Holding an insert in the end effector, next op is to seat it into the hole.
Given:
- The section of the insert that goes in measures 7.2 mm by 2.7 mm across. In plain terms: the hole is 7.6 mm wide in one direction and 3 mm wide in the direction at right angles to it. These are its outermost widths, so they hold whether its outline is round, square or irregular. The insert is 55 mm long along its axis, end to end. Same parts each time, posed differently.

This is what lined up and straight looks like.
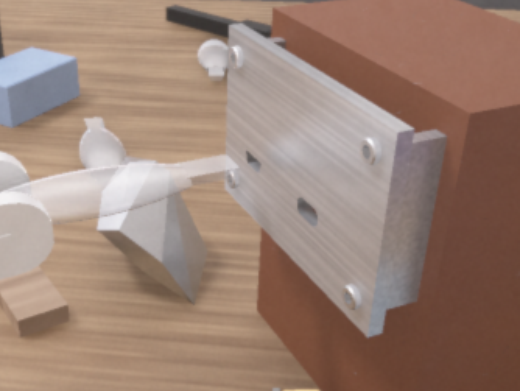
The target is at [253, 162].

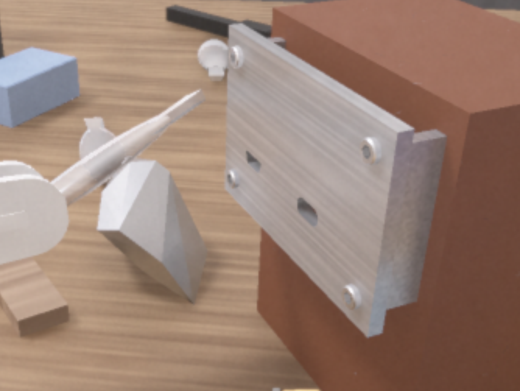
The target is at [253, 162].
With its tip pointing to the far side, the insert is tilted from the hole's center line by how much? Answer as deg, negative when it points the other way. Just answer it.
11

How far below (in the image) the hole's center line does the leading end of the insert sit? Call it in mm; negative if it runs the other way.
-16.9

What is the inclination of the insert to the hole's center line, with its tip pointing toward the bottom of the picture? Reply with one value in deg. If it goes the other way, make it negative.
-23

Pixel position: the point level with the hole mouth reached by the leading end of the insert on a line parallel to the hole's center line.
[214, 94]

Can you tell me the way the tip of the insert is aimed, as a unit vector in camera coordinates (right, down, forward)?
[0.71, -0.57, 0.41]

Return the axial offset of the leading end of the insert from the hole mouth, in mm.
4.3 mm

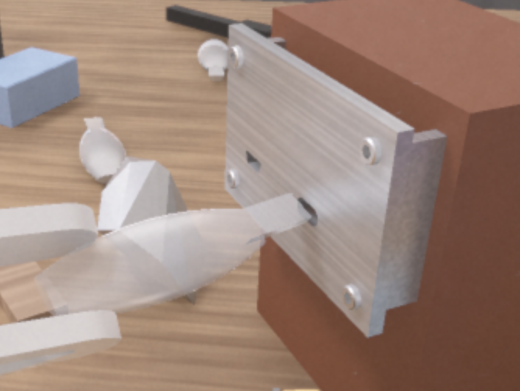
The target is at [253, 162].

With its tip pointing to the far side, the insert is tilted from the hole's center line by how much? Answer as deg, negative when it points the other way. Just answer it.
9

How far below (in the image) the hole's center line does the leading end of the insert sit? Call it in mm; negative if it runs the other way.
11.5

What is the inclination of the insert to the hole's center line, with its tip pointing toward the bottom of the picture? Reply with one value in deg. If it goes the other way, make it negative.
-6

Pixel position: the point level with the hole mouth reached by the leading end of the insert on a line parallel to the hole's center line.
[304, 208]

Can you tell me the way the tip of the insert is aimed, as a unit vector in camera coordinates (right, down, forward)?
[0.84, -0.29, 0.46]

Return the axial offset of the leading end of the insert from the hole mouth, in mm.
1.0 mm

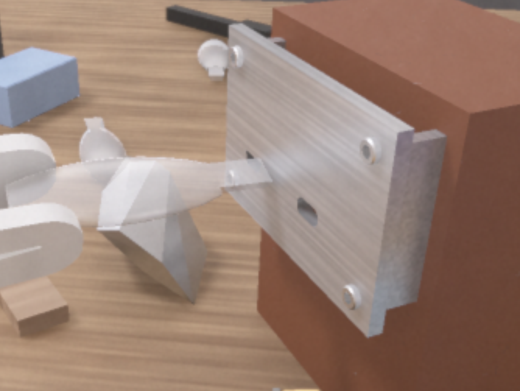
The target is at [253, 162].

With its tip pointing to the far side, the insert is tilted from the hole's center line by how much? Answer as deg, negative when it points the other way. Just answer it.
0

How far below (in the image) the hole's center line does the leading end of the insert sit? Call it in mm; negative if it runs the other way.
2.9

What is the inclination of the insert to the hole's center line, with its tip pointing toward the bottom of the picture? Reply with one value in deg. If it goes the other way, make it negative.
4

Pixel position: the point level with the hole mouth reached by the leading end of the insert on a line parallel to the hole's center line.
[266, 173]

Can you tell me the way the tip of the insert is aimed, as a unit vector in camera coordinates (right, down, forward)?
[0.93, -0.13, 0.33]

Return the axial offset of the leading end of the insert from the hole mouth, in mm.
0.4 mm

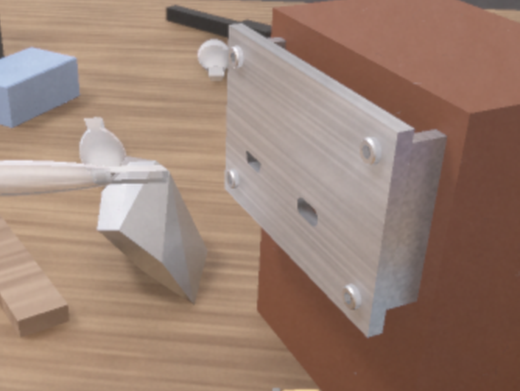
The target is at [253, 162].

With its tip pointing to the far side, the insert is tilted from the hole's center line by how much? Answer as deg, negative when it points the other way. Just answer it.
-7

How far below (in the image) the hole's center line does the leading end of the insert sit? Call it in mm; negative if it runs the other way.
-1.0

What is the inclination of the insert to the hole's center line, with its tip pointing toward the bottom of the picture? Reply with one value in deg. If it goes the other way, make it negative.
9

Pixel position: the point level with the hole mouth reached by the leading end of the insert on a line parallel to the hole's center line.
[259, 156]

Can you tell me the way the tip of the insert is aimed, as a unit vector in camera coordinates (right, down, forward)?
[0.97, -0.04, 0.23]

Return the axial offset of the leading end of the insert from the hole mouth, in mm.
22.0 mm

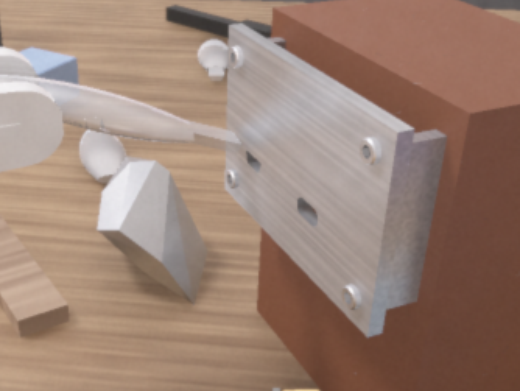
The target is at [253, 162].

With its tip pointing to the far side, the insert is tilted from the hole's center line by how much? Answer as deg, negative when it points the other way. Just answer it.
3

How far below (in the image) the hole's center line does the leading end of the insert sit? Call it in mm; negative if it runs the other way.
-5.0

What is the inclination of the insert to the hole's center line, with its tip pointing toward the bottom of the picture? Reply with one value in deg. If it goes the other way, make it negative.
21

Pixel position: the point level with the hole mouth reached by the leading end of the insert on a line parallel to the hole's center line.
[241, 142]

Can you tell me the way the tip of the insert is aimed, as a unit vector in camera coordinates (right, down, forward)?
[0.91, 0.17, 0.38]

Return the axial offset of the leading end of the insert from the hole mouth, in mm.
1.5 mm

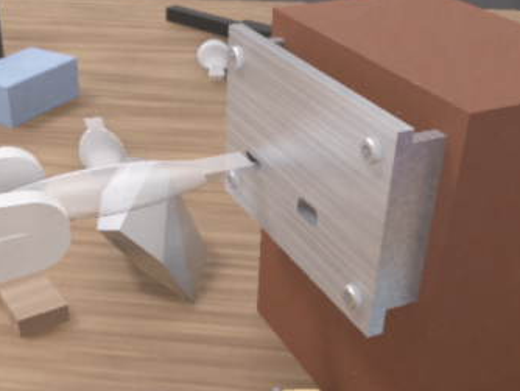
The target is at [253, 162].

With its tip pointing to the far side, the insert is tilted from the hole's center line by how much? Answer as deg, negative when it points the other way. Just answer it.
0

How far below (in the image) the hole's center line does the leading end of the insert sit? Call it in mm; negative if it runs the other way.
0.0

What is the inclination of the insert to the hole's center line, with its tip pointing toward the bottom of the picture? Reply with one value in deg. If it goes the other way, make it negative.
0

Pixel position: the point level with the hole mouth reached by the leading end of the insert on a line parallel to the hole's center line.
[253, 162]

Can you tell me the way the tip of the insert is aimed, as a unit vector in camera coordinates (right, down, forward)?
[0.92, -0.20, 0.33]

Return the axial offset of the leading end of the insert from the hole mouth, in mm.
1.6 mm

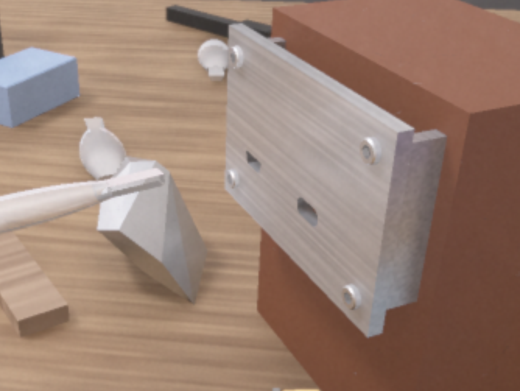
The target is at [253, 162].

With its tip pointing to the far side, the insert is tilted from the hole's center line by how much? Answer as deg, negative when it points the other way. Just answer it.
-8

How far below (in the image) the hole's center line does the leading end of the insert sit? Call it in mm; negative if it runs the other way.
-0.7

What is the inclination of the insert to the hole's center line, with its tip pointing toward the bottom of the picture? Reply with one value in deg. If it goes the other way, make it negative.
-3

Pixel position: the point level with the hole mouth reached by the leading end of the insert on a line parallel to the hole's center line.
[248, 160]

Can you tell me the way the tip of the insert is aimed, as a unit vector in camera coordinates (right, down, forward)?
[0.95, -0.24, 0.20]

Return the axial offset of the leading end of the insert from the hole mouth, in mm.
20.9 mm
